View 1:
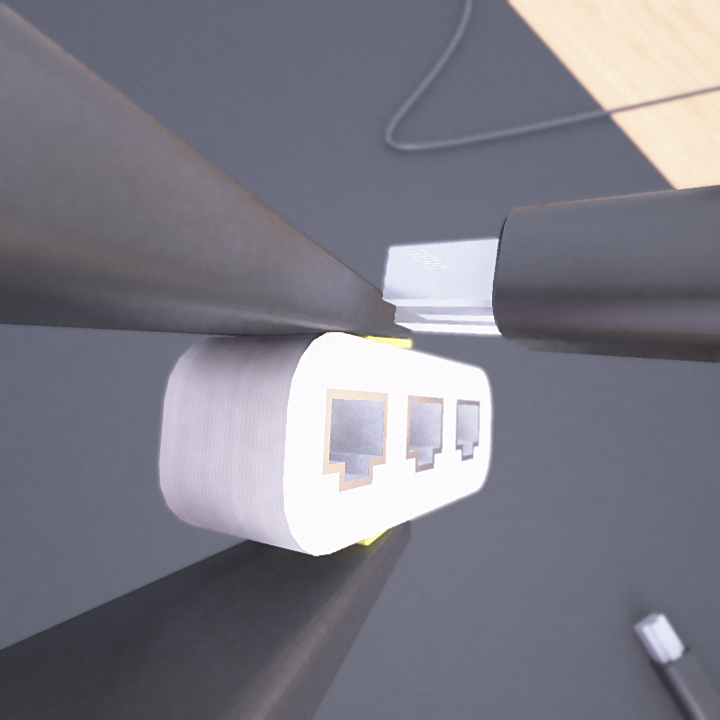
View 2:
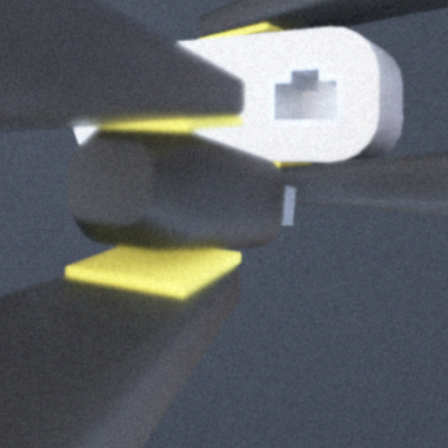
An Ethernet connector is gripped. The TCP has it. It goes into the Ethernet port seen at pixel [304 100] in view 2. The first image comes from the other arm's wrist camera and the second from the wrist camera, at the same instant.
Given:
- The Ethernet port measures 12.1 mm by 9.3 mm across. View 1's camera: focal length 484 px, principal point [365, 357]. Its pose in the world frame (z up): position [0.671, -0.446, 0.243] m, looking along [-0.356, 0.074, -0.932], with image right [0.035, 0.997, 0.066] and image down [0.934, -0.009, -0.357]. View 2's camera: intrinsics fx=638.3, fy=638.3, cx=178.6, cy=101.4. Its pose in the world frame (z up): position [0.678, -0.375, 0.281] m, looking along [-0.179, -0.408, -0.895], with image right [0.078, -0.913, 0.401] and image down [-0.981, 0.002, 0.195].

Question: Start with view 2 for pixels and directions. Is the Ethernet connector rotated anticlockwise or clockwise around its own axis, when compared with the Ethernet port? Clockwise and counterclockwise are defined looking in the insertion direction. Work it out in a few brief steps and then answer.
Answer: Across its leading end, its midline runs from [261, 228] to [265, 179]
Matched to the Ethernet port, that would run from [262, 228] to [264, 179]
So it's rolled about 2° clockwise
=> clockwise
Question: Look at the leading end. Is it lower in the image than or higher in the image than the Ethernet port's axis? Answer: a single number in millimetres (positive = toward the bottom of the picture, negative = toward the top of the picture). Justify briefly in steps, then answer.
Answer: Leading end at [263, 203], Ethernet port at [304, 100]
Gap along the axis ≈ 2.6 mm
Pushed straight in, it lands at [269, 203]
Its miss has a component of 104.7 px toward the bottom of the picture
Scale that way ≈ 5.45 px/mm
Offset = 104.7 / 5.45 = 19.2 mm
=> 19.2
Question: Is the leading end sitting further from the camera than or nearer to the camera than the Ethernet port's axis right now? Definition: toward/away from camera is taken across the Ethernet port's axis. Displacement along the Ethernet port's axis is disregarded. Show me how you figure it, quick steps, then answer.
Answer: View 2: leading end at [263, 203], Ethernet port at [304, 100]
View 1: leading end at [408, 285], Ethernet port at [358, 429]
Let g be the gap along the axis, d the offset away from view 2's camera, and s the offset downward in view 2
s ≈ 19.2 mm
In view 2 it looks 2.2 mm out along the axis: 0.36 g + 0.91 d - 0.21 s = 2.2
In view 1 it looks 5.1 mm out along the axis: 0.86 g + 0.51 d - 0.01 s = 5.1
Solving: g = 2.7 mm, d = 5.8 mm
=> further
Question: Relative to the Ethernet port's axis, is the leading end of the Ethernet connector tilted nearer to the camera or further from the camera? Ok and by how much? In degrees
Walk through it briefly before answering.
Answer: If it were straight, the Ethernet connector would be seen about 24° from end-on
It's seen about 18° from end-on
Its rear end leans 24 - 18 = 6° nearer to the camera, so its leading end points further from the camera
=> further, 6°
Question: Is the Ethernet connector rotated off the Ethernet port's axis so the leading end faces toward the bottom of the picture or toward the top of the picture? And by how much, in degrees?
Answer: down, 6°
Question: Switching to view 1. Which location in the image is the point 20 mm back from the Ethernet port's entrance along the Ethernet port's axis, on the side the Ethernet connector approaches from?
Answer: [532, 443]
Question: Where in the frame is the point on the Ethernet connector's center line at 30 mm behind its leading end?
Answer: [676, 280]
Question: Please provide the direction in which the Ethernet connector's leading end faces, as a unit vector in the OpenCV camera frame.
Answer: [-0.80, -0.07, 0.60]
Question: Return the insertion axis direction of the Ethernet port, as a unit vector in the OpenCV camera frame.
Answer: [-0.86, 0.01, 0.51]
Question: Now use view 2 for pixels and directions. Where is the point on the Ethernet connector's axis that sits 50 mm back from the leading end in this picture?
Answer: [126, 183]
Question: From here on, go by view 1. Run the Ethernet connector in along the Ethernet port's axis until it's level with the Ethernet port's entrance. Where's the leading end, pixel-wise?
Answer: [391, 287]
